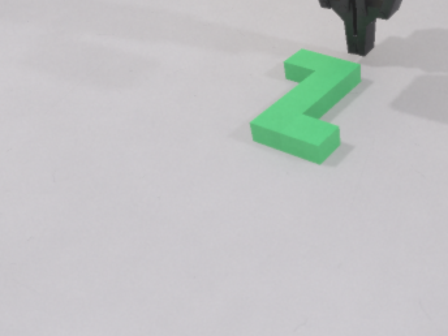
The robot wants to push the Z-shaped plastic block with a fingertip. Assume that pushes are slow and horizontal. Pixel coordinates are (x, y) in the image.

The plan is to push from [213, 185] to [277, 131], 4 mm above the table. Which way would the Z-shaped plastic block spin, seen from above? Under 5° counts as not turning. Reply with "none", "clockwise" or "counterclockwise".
none
